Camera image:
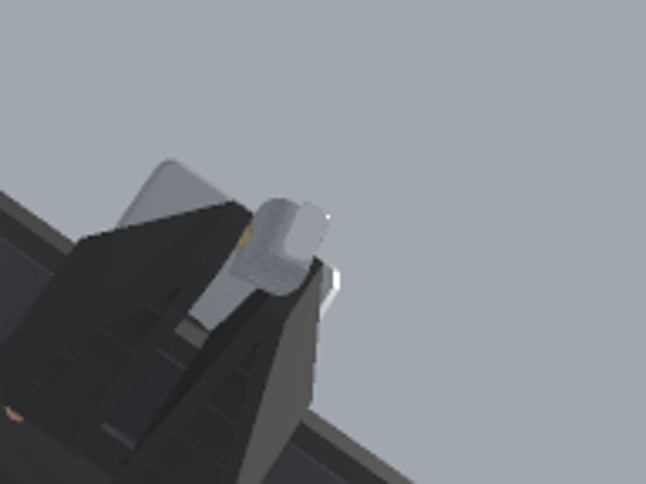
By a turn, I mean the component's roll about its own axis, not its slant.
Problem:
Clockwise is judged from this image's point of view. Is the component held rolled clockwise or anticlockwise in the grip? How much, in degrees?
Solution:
11° anticlockwise
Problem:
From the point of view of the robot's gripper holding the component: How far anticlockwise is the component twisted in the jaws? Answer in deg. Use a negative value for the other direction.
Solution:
-11
